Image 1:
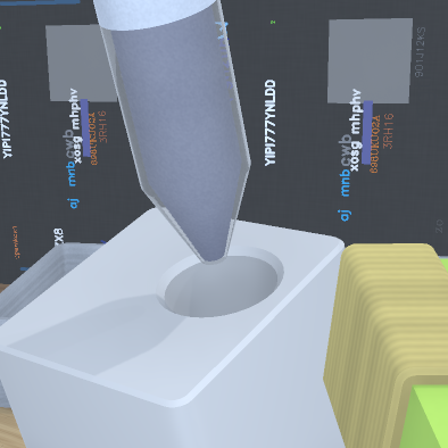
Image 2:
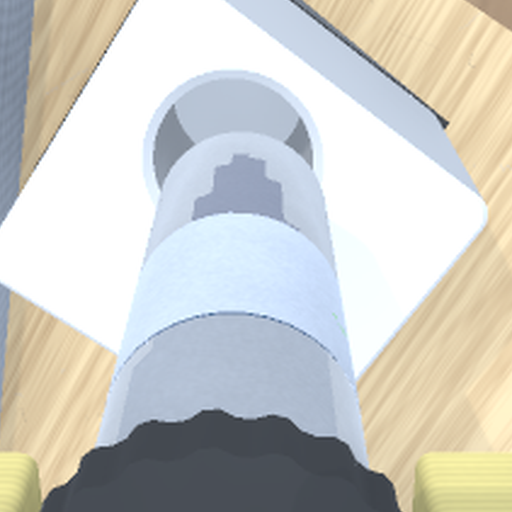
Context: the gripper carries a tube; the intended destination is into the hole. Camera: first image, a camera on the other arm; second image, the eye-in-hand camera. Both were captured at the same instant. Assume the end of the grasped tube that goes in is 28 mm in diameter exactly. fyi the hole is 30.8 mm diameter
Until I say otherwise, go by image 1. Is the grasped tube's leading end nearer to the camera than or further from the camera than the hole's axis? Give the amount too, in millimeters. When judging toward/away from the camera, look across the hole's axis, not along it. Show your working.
Image 1: tip at (213, 257), hole at (219, 279)
Image 2: tip at (244, 175), hole at (233, 164)
Let g be the gap along the axis, d the offset away from image 1's camera, and s the offset to the right in image 1
s ≈ -0.1 mm
In image 1 it looks 6.0 mm out along the axis: 0.85 g + 0.52 d = 6.0
In image 2 it looks 2.2 mm across the axis (right is positive): -0.98 d - 0.2 s = 2.2
Solving: g = 8.4 mm, d = -2.2 mm
=> 2.2 mm nearer

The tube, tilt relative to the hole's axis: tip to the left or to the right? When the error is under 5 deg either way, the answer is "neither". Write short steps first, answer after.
Tip at (213, 257)
50 mm back along its center line: (174, 79)
If it were straight, that would be at (174, 79)
The difference has a component of 0.0 px to the right
At about 4.25 px/mm, that's 0.0 / 4.25 = 0.0 mm
Its back end leans asin(0.0 / 50) = 0° that way
=> neither

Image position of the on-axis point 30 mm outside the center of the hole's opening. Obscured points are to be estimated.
(197, 181)

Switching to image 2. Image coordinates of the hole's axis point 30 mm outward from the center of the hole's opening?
(229, 212)

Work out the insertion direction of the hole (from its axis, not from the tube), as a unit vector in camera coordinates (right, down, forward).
[-0.02, -0.52, 0.85]

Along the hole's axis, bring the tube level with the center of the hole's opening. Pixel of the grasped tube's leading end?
(244, 163)

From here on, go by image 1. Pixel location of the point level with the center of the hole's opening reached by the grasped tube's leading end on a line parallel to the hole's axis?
(219, 284)

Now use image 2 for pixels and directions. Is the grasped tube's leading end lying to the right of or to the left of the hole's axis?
right

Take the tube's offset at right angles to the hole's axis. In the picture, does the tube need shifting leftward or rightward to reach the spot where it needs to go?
It needs shifting leftward.
